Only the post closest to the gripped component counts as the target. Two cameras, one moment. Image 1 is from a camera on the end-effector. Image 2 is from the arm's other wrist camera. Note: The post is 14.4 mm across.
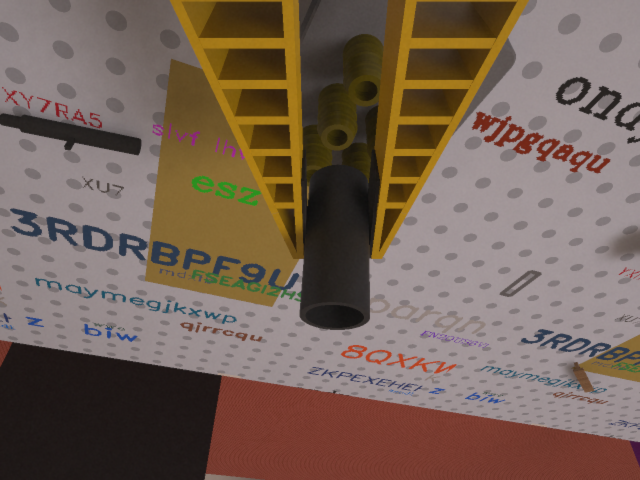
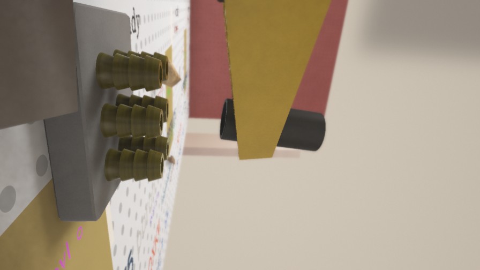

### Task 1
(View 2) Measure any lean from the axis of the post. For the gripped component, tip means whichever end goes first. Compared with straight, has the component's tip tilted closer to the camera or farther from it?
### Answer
Closer to the camera.

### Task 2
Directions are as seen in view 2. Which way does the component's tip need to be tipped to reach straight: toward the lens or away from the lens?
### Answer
Away from the lens, by 3°.

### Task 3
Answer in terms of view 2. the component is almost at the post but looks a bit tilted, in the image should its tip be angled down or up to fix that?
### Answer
its tip should be angled down.

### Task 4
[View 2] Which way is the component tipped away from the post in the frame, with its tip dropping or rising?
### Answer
rising

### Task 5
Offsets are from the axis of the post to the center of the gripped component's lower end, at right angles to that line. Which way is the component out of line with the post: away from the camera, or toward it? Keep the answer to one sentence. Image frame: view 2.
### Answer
It is out of line toward the camera.

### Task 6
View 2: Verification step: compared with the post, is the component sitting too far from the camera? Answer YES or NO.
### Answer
NO
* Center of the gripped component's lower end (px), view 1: [338, 183]
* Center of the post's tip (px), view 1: [337, 137]
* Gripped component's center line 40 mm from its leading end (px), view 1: [335, 304]
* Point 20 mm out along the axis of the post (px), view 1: [337, 177]
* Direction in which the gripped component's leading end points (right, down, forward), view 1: [0.05, -0.84, 0.54]
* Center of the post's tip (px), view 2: [161, 122]
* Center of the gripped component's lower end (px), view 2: [223, 118]
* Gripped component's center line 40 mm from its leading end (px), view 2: [309, 131]
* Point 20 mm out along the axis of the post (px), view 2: [208, 124]
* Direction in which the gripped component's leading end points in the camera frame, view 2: [-0.97, -0.13, -0.19]
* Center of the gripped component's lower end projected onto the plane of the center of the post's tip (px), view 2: [161, 116]
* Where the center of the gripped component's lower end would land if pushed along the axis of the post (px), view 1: [338, 130]
